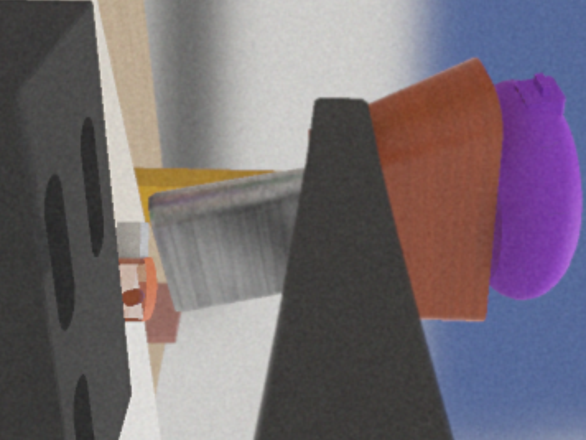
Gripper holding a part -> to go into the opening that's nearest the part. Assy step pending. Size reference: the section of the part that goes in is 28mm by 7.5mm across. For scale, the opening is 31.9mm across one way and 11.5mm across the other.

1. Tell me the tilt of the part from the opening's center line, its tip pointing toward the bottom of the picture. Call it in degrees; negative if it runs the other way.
11
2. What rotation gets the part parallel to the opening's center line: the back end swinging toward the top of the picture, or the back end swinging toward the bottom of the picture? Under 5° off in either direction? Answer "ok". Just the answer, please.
down
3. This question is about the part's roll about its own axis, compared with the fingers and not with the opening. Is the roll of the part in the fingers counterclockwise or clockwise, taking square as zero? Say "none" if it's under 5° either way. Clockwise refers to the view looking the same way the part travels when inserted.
none
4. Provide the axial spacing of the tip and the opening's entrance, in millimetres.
19.5
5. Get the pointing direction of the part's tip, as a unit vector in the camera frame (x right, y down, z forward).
[-0.98, 0.17, -0.11]
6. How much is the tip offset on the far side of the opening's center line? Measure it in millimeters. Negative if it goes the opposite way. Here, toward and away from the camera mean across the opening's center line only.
-5.1
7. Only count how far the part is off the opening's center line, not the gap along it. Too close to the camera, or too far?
Too close.
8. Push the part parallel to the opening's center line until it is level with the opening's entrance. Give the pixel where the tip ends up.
[52, 254]
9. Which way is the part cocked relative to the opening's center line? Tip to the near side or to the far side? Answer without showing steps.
near side
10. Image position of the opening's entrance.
[60, 254]
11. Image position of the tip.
[162, 256]
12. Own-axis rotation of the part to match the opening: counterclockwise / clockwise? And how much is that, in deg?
14° clockwise
